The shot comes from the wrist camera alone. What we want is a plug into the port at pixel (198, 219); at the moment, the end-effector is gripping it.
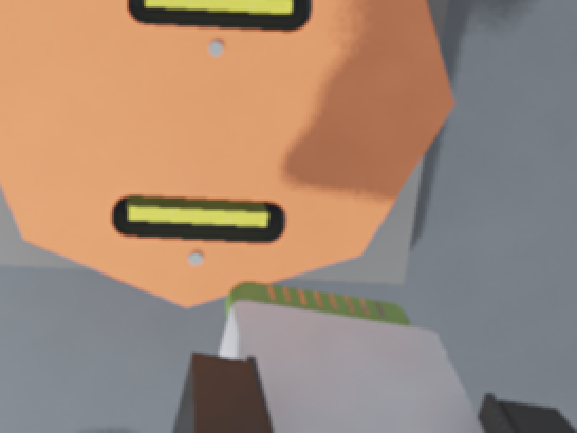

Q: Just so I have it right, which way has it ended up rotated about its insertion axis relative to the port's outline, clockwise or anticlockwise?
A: Clockwise

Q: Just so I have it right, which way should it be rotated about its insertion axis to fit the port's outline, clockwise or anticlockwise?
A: Anticlockwise

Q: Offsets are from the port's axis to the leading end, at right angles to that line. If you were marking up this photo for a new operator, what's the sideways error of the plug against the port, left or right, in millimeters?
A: Right, 12.2 mm

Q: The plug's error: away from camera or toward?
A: Away from the camera.

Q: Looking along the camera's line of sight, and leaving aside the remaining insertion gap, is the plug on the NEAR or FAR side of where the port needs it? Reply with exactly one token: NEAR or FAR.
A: FAR

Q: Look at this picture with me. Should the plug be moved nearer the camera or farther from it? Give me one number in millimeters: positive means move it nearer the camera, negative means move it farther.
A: +10.6 mm
